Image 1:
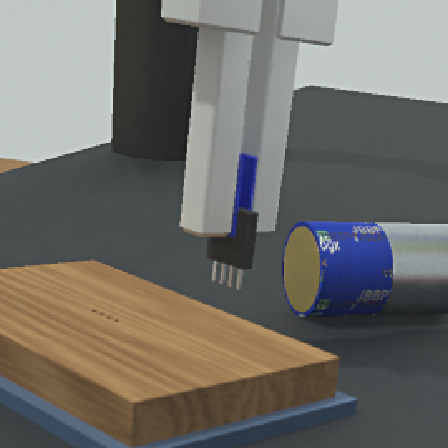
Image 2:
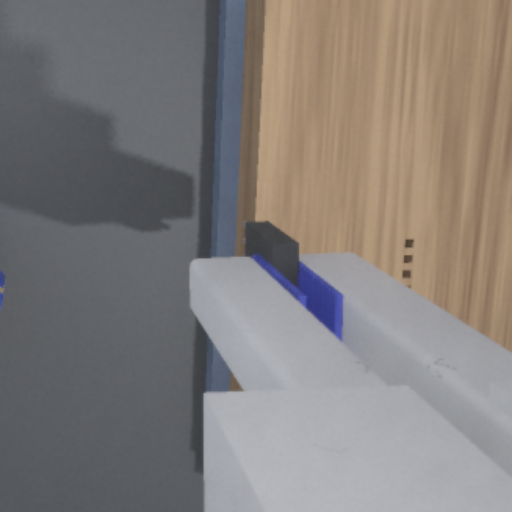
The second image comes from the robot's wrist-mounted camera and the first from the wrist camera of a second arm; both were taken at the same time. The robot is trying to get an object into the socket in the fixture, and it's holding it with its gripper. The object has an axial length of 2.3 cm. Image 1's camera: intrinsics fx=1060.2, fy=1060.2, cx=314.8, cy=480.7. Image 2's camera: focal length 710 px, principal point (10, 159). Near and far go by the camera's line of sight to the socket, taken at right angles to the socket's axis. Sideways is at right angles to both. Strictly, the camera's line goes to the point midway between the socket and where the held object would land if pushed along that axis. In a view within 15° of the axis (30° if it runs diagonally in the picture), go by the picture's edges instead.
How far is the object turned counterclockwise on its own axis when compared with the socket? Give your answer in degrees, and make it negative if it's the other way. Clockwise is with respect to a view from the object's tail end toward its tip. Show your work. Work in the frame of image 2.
Across its tip, its midline runs from (245, 275) to (245, 221)
Matched to the socket, that would run from (244, 275) to (246, 221)
So it's rolled about 2° counterclockwise
Answer: 2

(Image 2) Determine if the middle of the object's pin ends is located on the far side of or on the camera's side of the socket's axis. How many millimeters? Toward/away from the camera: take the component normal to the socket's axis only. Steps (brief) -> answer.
Image 2: tip at (245, 248), socket at (407, 266)
Image 1: tip at (226, 284), socket at (105, 315)
Let g be the gap along the axis, d the offset away from image 2's camera, and s the offset downward in image 2
s ≈ 15.1 mm
In image 2 it looks -26.7 mm out along the axis: 0.58 g + 0.82 d - 0.06 s = -26.7
In image 1 it looks 11.1 mm out along the axis: 0.96 g - 0.02 d + 0.28 s = 11.1
Solving: g = 6.4 mm, d = -36.0 mm
Answer: 36.0 mm to the camera's side
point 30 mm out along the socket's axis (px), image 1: (108, 207)
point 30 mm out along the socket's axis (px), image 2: (505, 319)
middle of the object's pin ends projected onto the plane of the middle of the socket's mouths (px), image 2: (235, 239)
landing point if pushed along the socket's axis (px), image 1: (224, 306)

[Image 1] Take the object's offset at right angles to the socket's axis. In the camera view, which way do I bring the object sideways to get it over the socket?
To the left

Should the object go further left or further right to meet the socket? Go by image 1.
left
